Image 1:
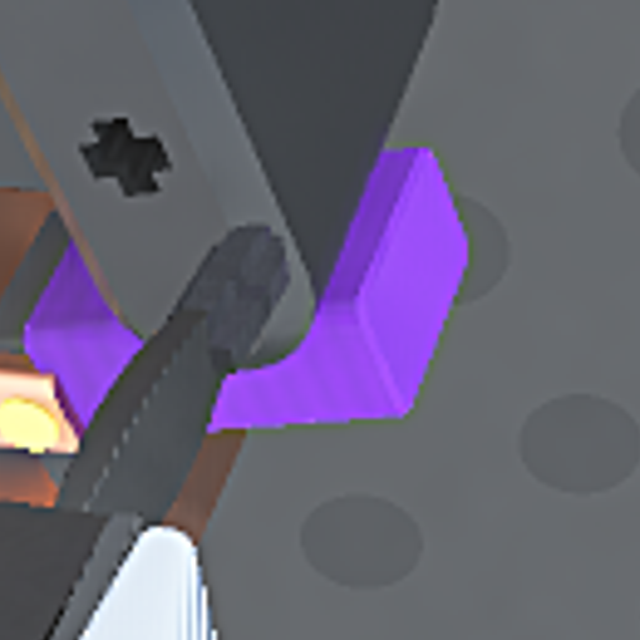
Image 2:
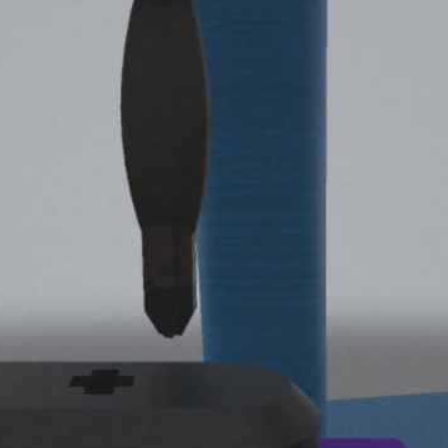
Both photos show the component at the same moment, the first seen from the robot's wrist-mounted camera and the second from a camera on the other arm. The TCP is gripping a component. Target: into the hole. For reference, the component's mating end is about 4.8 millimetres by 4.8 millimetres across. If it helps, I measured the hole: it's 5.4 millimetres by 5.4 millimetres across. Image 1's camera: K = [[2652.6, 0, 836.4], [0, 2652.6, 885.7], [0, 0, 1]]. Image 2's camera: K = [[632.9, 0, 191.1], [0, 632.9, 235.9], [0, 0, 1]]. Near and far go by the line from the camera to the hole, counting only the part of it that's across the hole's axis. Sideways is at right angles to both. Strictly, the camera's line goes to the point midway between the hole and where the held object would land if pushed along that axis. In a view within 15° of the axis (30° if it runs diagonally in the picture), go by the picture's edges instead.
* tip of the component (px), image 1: (266, 239)
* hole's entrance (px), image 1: (125, 157)
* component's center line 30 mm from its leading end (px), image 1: (71, 565)
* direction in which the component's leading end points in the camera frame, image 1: [0.22, -0.75, 0.62]
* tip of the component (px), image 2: (171, 333)
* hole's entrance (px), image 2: (102, 381)
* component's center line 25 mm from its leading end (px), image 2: (164, 68)
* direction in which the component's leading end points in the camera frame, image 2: [0.01, 0.96, 0.28]
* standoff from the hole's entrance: 1.7 mm
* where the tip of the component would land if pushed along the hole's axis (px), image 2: (171, 350)
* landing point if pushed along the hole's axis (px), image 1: (273, 222)
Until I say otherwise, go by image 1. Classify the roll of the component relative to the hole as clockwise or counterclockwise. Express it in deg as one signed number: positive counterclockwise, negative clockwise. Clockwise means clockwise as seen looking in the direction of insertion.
-11
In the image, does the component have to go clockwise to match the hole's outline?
No.
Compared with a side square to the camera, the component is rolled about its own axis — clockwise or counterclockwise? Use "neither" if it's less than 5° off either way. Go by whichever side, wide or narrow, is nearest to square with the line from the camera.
counterclockwise
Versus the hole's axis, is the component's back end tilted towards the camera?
no
